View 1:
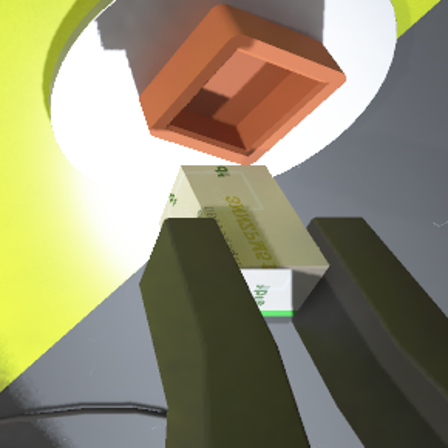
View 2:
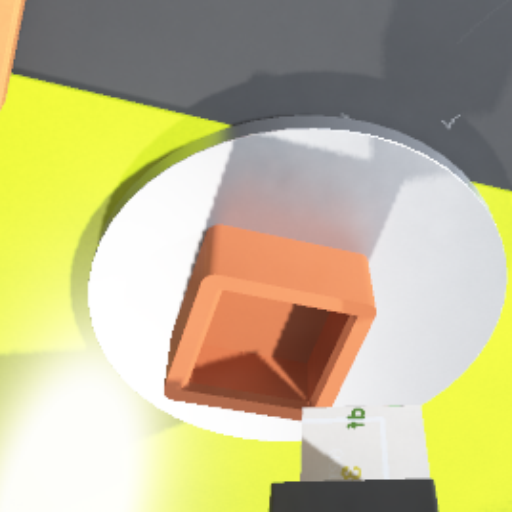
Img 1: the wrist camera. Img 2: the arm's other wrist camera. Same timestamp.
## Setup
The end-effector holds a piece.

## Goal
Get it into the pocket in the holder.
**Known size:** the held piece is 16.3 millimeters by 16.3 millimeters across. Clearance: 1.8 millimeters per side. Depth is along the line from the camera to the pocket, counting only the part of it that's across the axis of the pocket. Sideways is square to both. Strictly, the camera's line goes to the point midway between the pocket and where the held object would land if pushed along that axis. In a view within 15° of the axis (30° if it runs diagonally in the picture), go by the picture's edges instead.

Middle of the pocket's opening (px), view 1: [243, 106]
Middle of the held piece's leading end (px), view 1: [208, 194]
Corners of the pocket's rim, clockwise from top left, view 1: [238, 52], [322, 84], [248, 153], [170, 127]
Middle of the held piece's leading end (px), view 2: [362, 444]
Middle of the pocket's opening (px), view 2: [268, 353]
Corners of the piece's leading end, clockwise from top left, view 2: [302, 405], [420, 402], [419, 481], [307, 484]
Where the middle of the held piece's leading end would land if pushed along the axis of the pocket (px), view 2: [353, 373]
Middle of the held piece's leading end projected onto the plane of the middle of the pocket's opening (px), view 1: [192, 153]
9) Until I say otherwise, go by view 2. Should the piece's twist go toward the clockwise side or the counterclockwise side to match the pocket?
clockwise
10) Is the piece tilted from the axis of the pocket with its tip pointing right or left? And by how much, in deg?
4° right
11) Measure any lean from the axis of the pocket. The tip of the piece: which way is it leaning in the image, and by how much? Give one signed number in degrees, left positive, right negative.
-4°
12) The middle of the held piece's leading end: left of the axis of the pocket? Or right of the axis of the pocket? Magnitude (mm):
13.0 mm right
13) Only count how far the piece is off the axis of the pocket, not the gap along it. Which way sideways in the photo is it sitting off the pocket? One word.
right
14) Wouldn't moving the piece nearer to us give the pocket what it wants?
Yes
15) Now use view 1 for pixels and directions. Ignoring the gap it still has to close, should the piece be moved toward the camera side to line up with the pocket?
Yes
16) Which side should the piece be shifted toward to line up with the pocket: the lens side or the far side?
the lens side
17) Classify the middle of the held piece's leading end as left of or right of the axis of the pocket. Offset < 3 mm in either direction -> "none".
Left
